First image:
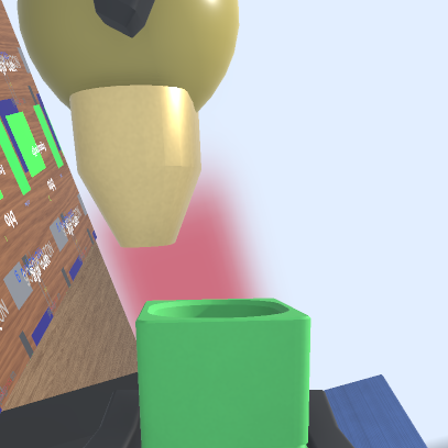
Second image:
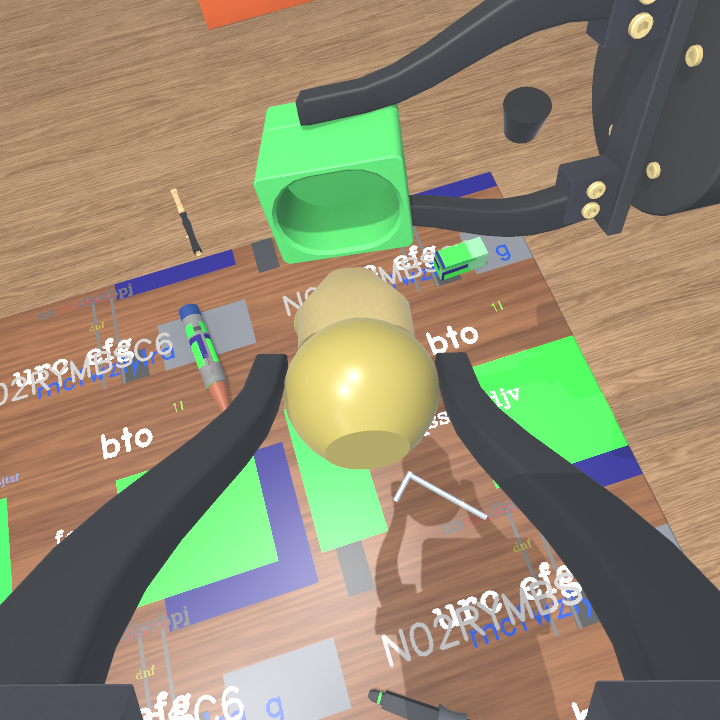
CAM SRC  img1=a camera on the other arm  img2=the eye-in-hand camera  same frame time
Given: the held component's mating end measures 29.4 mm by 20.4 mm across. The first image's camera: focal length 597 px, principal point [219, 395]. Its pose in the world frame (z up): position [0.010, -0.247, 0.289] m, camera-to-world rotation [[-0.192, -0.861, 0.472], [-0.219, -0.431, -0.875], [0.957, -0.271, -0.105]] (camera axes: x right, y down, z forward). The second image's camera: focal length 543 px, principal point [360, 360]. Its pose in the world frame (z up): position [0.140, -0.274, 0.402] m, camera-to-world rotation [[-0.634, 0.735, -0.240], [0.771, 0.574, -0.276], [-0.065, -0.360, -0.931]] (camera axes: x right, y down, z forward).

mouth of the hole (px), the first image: [216, 307]
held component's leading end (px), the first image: [148, 244]
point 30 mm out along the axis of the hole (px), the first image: [214, 142]
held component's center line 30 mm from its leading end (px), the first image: [134, 64]
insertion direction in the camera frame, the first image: [0.01, 0.97, 0.24]
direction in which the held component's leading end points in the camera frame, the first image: [0.04, 0.95, 0.31]
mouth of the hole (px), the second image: [337, 215]
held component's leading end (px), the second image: [350, 280]
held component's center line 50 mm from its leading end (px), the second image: [366, 444]
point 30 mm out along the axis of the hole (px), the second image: [336, 296]
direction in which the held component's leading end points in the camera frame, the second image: [-0.08, -0.81, 0.58]
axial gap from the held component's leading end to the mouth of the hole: 12 mm
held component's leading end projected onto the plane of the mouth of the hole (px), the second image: [350, 250]
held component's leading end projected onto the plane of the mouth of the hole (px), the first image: [151, 309]
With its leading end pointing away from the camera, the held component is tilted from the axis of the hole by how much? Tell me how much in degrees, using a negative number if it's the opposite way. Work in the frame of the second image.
-1
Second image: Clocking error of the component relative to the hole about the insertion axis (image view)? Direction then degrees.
CW 8 deg
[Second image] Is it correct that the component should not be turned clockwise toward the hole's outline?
Yes
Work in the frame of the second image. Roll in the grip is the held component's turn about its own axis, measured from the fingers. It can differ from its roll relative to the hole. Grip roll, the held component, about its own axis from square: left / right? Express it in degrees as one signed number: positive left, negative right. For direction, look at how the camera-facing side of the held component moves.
2
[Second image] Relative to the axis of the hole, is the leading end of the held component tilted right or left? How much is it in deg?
left, 4°
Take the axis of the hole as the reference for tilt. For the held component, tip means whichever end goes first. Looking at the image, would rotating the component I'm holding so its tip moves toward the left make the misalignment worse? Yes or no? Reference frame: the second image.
Yes
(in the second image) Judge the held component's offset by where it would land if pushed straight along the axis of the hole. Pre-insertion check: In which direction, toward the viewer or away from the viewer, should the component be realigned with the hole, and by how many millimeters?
Toward the viewer, 12 mm
